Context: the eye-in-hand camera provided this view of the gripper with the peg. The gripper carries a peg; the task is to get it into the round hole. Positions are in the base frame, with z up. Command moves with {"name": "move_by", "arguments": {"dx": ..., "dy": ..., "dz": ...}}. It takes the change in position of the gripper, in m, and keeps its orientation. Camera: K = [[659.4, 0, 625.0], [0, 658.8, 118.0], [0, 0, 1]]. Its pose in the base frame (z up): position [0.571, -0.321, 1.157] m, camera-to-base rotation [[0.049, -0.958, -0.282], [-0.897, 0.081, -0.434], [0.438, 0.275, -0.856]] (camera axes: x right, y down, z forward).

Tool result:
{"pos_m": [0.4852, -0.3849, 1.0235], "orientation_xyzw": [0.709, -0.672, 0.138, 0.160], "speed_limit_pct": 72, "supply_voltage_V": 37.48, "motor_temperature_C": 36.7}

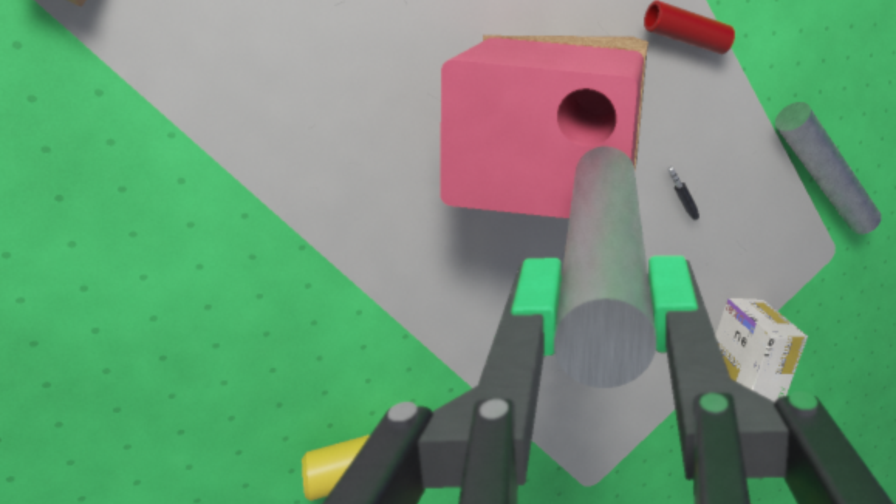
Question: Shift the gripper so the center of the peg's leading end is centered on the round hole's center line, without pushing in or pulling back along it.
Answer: {"name": "move_by", "arguments": {"dx": 0.0193, "dy": 0.0070, "dz": -0.0044}}
